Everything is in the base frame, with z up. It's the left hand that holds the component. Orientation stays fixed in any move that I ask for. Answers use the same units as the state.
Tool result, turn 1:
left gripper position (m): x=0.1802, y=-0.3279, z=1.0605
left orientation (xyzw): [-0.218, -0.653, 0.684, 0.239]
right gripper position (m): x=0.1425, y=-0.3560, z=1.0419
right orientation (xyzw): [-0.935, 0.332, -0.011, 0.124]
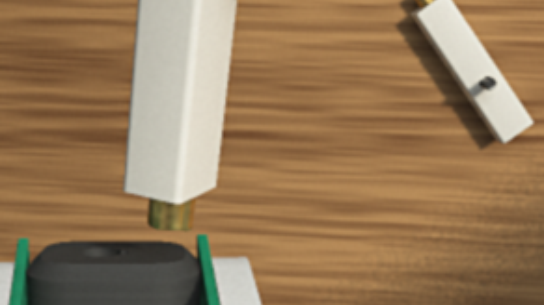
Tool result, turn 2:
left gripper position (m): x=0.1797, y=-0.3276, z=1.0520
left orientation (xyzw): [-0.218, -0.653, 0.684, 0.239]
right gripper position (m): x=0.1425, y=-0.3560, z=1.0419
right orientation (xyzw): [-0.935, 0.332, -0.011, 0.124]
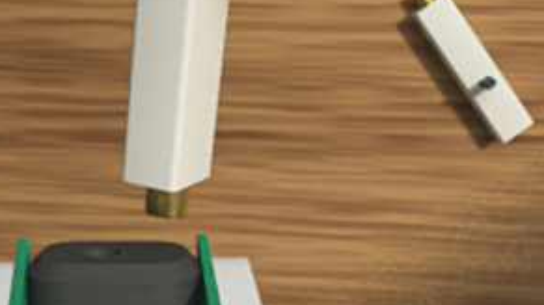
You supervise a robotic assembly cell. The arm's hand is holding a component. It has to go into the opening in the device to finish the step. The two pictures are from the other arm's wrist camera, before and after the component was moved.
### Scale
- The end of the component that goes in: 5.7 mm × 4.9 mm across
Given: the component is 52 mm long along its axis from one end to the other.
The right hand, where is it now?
x=0.1425, y=-0.3560, z=1.0419

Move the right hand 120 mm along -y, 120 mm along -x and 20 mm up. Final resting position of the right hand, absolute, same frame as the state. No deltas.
x=0.0225, y=-0.4760, z=1.0619
